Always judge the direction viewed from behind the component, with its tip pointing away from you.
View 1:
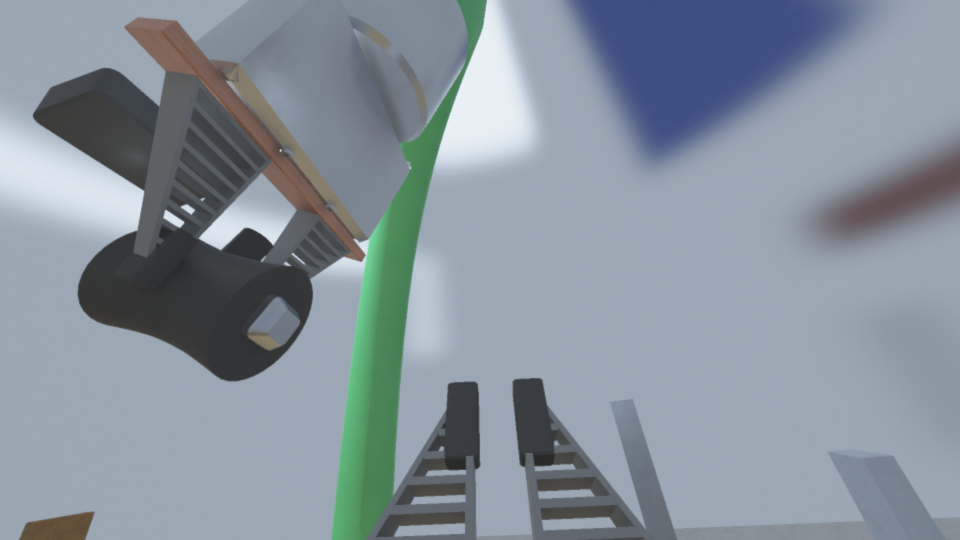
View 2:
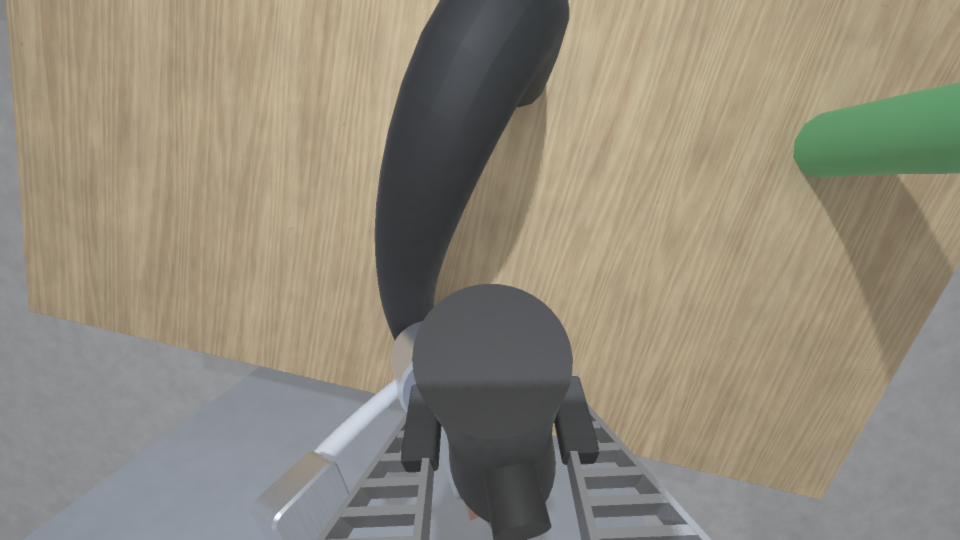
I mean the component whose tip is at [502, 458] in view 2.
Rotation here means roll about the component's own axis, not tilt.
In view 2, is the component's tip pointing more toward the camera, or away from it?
Away

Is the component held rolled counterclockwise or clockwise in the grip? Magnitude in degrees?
Counterclockwise, 8°
